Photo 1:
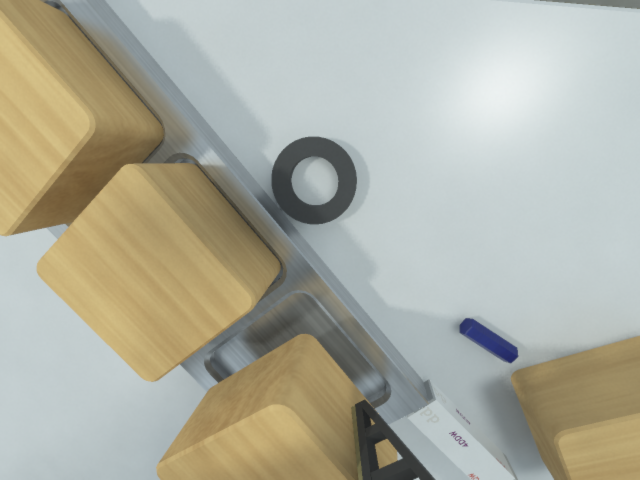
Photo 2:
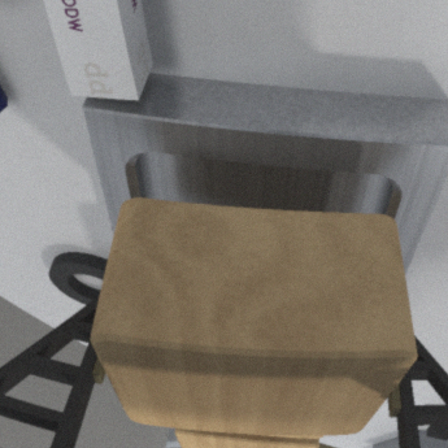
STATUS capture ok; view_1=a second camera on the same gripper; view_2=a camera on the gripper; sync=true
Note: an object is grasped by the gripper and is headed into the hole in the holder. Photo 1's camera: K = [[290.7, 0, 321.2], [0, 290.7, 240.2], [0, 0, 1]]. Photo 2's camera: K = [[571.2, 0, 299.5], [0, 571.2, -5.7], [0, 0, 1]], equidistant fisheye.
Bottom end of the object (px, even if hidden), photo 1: (298, 413)
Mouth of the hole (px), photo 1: (294, 377)
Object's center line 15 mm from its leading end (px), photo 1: (288, 448)
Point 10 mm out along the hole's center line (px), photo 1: (289, 394)
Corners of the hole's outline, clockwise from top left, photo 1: (202, 361), (301, 288), (393, 394), (288, 451)
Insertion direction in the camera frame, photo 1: [0.12, -0.26, 0.96]
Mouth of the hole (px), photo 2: (259, 245)
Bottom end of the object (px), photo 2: (253, 276)
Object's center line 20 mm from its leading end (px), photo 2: (250, 350)
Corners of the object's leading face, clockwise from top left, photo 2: (123, 195), (395, 213), (349, 327), (148, 315)
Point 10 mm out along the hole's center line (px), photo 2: (255, 276)
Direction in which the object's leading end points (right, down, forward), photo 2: [-0.02, -0.52, 0.85]
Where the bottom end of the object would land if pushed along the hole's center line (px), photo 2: (259, 230)
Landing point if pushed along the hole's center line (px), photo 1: (304, 387)

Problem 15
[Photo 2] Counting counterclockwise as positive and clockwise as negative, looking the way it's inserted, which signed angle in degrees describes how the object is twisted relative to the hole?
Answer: -1.6°

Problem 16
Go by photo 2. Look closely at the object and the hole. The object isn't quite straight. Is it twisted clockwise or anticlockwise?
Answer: clockwise

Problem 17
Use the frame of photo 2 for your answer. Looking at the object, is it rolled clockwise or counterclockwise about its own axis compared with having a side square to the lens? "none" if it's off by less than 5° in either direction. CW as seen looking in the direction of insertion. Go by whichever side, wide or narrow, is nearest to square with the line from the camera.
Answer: none

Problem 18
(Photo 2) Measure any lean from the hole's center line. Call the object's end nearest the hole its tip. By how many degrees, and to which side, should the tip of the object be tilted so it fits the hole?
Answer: 3.5° to the right

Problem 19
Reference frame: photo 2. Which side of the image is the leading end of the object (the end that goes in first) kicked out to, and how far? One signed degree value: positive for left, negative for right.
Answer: 3.5°

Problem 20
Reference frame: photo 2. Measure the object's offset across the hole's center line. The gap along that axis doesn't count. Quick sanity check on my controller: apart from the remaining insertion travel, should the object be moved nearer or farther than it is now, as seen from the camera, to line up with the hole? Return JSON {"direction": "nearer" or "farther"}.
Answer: {"direction": "farther"}

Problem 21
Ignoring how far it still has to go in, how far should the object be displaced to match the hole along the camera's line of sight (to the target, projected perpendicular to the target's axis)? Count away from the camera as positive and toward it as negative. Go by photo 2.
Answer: +6.8 mm

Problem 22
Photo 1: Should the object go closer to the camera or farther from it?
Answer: Closer

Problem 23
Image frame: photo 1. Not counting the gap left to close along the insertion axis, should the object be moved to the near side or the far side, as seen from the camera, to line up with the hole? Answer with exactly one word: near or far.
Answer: near

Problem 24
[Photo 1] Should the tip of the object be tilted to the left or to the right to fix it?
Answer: The tip should be tilted to the left.

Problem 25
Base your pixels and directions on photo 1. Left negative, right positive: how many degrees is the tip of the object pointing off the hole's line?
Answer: 2.0°
